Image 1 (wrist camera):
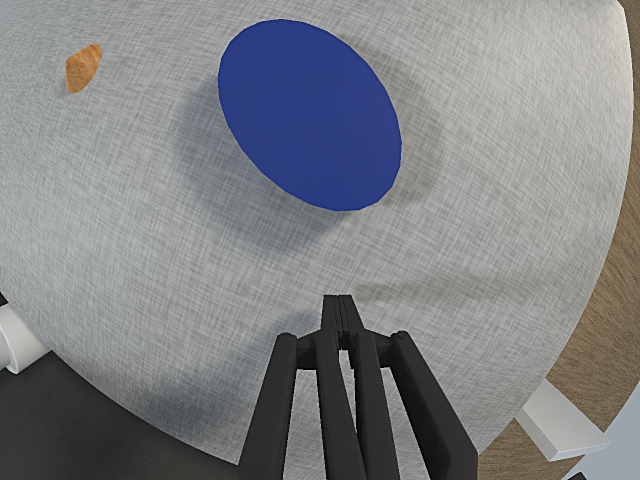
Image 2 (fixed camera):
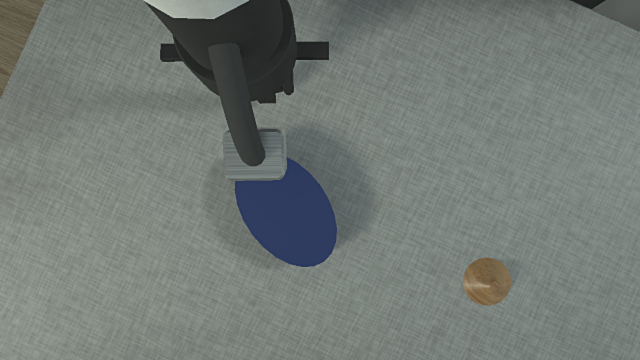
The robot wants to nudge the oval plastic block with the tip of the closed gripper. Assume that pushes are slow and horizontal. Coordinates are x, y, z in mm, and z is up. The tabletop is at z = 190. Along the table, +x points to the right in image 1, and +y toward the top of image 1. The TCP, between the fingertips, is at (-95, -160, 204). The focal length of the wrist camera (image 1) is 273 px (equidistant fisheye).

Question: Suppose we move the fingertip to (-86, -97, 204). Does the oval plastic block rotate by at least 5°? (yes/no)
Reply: yes
